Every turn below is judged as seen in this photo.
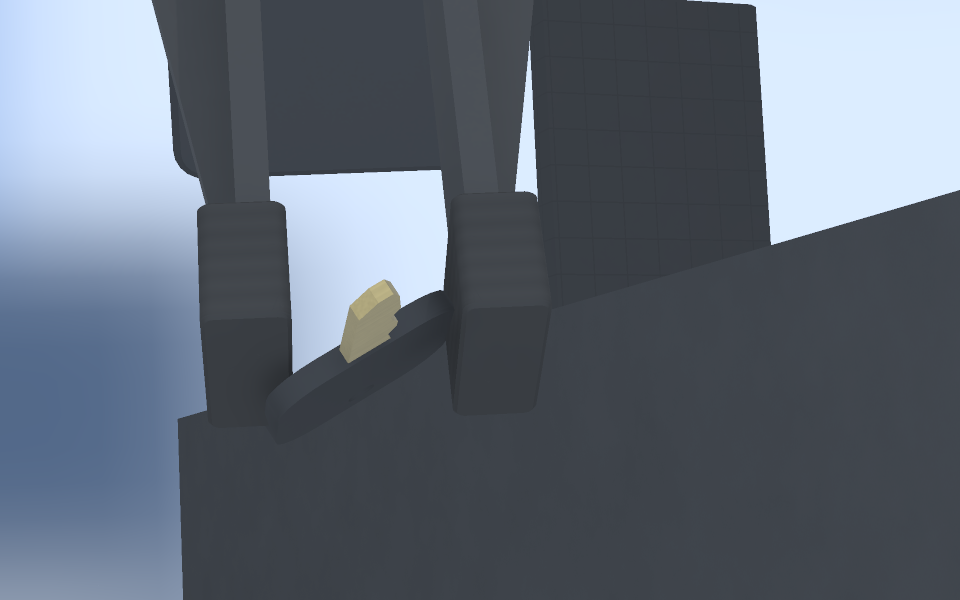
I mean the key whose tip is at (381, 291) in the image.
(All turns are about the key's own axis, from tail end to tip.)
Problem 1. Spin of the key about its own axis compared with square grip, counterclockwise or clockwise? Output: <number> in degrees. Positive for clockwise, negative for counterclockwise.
-29
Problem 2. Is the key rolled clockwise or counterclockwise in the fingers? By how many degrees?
counterclockwise, 29°
